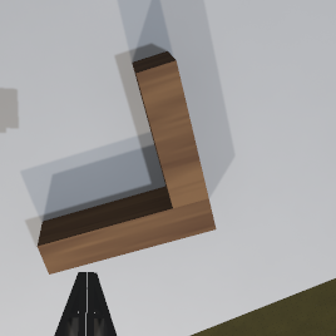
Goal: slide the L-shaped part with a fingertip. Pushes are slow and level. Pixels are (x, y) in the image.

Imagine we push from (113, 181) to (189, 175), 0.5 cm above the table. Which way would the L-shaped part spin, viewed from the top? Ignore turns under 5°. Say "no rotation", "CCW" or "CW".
no rotation
